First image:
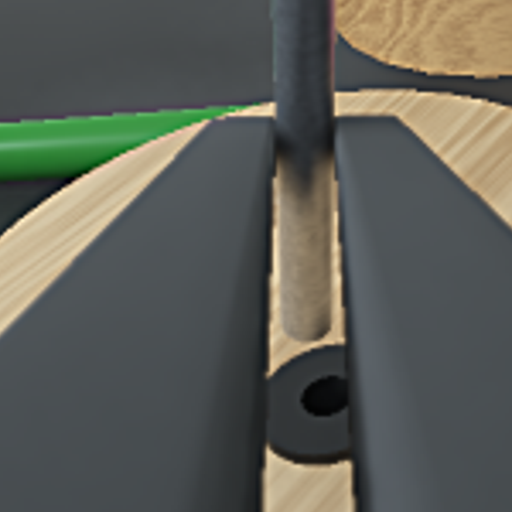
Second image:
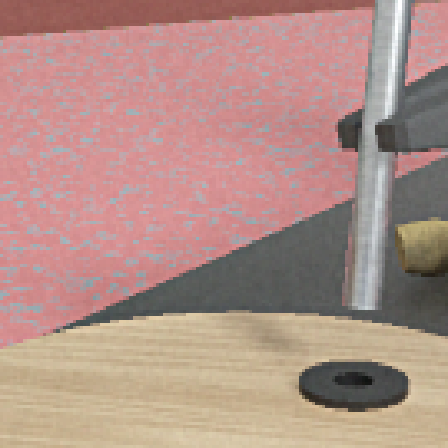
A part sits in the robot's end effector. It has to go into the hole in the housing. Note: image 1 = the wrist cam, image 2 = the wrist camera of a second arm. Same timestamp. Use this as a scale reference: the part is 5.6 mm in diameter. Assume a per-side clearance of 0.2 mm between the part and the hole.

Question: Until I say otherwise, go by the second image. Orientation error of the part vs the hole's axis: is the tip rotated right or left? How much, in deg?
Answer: 4.7° left
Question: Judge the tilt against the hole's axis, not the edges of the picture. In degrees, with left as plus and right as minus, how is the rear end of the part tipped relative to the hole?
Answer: -4.7°
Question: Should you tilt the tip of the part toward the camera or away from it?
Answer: away
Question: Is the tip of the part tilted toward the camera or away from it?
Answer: toward
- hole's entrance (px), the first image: [327, 395]
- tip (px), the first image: [306, 320]
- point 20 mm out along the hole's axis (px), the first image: [289, 245]
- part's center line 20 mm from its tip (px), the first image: [305, 183]
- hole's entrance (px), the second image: [353, 379]
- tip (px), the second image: [361, 307]
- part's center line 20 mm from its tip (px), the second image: [376, 169]
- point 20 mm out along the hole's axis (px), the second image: [356, 249]
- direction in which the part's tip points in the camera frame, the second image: [-0.10, 0.99, 0.06]
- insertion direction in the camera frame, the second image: [0.01, 0.95, 0.32]
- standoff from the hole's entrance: 11.0 mm
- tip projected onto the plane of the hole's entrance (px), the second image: [359, 378]
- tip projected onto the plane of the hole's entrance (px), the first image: [327, 402]
